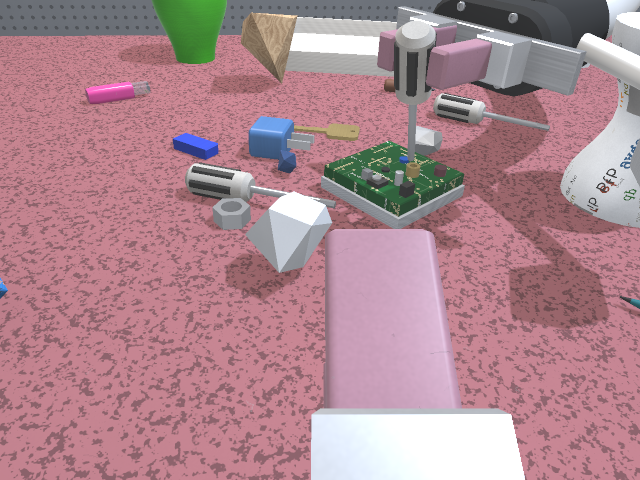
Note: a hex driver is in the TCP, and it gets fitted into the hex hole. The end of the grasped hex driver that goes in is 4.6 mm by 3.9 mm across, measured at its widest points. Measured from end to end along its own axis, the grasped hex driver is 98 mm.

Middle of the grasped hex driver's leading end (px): (410, 158)
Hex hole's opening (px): (413, 165)
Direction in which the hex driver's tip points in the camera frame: [0.13, 0.49, 0.86]
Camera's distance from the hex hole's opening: 33.9 cm
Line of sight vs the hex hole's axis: 64 deg
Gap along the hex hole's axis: 4 mm
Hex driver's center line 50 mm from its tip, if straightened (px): (422, 80)
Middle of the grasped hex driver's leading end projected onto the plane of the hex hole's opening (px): (410, 164)

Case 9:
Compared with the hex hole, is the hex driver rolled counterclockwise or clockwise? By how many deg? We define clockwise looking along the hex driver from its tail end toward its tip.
Unclear from this view: somewhere between 51 deg clockwise and 13 deg counterclockwise. A closer look or another angle would help.

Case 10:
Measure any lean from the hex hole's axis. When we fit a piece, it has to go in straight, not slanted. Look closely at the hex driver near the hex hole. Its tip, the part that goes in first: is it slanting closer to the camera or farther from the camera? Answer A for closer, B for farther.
B

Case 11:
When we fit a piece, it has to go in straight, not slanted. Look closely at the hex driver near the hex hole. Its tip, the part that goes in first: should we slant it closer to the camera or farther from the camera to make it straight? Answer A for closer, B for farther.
A

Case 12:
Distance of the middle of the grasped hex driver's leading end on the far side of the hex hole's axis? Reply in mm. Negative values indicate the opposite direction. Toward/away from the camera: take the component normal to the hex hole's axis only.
2

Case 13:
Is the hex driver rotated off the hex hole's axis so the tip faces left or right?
Right

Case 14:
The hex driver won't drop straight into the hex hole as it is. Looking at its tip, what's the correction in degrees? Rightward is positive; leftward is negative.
-4°

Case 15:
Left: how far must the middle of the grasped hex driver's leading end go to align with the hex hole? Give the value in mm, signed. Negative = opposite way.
-2

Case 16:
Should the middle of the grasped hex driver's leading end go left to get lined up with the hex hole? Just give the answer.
No
